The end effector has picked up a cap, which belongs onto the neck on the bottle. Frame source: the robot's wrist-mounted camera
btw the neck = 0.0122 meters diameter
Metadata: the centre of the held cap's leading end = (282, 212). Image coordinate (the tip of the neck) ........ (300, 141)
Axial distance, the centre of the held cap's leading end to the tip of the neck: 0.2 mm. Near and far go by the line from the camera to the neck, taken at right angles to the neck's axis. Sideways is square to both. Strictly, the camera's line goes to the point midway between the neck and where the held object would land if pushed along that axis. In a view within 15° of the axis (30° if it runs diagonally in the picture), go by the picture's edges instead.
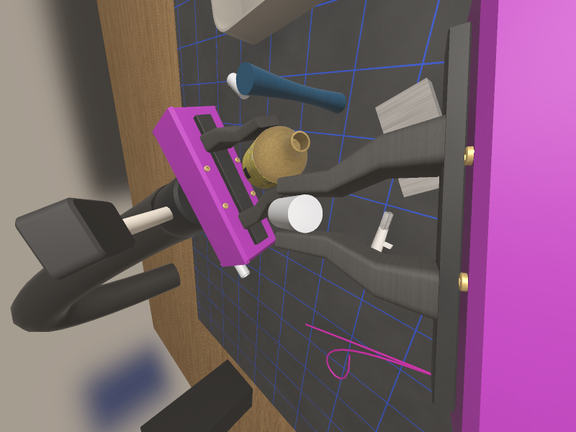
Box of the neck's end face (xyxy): [290, 130, 310, 152]
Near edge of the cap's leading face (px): (268, 218)
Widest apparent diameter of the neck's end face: 22 px
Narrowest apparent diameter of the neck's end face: 19 px
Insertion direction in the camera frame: [-0.36, -0.02, 0.93]
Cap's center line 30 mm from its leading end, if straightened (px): (305, 213)
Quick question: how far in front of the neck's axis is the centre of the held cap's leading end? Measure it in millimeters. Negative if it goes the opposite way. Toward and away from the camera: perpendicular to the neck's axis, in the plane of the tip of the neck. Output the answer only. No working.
25.5
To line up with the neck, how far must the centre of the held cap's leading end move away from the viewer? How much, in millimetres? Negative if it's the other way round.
25.5
